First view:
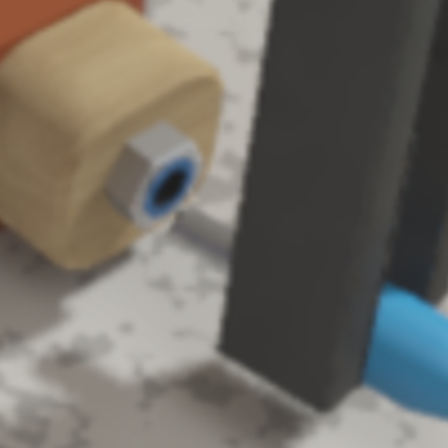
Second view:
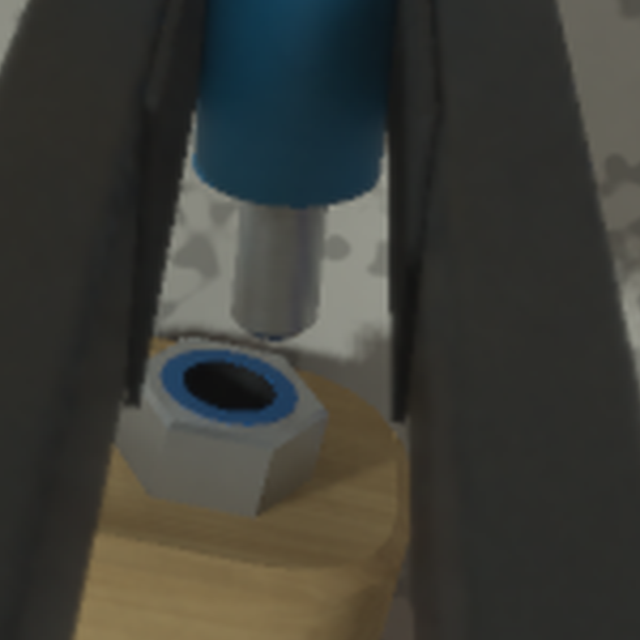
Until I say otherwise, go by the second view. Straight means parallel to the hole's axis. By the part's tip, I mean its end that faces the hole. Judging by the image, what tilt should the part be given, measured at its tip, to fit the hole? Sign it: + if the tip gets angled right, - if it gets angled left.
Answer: -9°
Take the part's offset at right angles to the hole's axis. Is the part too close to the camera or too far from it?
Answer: Too far
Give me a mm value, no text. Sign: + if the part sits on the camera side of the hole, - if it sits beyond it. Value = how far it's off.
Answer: -2.3
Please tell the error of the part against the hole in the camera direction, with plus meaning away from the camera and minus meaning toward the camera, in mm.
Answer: +2.3 mm
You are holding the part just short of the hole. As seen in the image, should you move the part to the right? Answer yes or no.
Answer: No
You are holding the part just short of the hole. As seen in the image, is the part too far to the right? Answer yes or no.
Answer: Yes
